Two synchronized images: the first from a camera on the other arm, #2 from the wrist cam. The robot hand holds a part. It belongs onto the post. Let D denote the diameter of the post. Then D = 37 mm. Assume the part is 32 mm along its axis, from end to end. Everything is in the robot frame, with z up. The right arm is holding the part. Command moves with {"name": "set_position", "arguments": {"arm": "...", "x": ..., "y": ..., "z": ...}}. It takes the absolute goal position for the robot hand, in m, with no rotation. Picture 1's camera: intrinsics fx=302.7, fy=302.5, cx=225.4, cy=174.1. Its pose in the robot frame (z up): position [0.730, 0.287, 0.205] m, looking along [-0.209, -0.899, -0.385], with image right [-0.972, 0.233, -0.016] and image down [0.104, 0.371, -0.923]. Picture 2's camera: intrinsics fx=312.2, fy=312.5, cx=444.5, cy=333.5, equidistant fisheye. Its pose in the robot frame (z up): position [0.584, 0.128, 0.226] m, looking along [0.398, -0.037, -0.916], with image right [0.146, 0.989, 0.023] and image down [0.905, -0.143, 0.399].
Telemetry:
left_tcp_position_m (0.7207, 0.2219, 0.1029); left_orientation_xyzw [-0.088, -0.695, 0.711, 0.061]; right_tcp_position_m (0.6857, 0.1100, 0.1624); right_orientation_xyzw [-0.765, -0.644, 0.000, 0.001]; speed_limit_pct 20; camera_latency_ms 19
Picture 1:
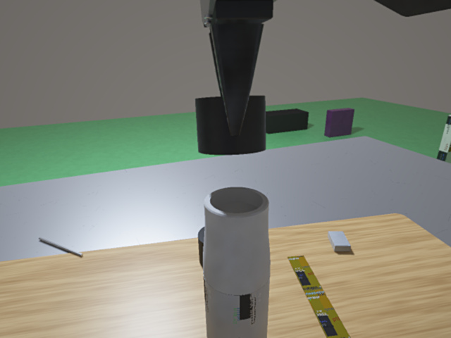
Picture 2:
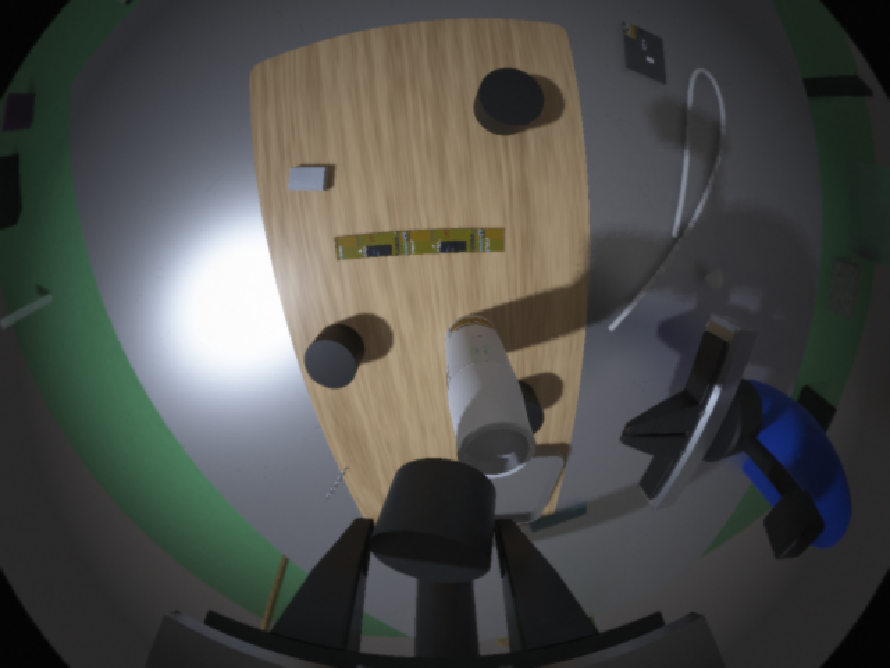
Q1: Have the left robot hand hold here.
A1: {"name": "set_position", "arguments": {"arm": "left", "x": 0.7207, "y": 0.2219, "z": 0.1029}}
